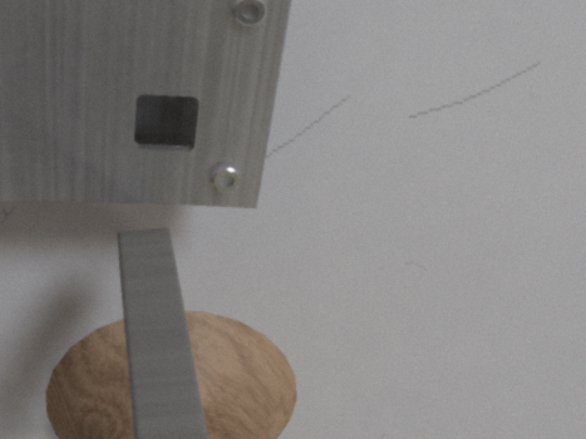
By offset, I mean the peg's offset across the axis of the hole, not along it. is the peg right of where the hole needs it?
no
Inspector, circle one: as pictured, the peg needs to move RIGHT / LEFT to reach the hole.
Right
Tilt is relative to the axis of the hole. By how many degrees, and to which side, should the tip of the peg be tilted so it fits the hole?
3° to the right
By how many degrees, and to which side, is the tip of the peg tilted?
3° to the left
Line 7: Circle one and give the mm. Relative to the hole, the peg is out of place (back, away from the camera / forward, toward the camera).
Back, away from the camera, 21.3 mm
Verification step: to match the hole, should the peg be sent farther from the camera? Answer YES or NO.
NO
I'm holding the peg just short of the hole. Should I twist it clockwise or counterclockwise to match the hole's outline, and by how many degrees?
Clockwise, 5 degrees.
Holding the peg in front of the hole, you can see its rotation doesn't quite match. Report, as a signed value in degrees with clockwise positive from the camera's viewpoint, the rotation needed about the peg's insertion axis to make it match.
+5 degrees
